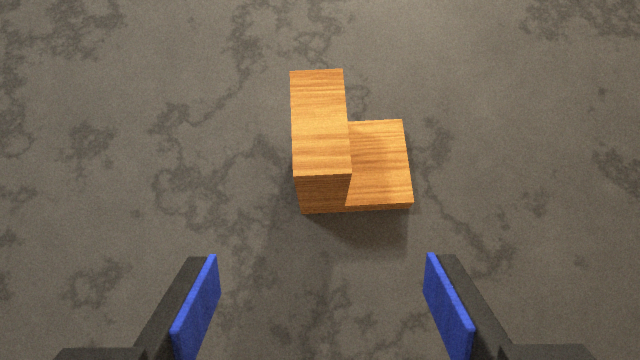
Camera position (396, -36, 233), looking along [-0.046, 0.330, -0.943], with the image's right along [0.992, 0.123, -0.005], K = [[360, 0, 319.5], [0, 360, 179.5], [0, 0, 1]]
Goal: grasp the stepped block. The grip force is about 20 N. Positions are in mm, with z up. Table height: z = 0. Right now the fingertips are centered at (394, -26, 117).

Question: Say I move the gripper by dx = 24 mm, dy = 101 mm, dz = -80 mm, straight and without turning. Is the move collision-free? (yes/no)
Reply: no
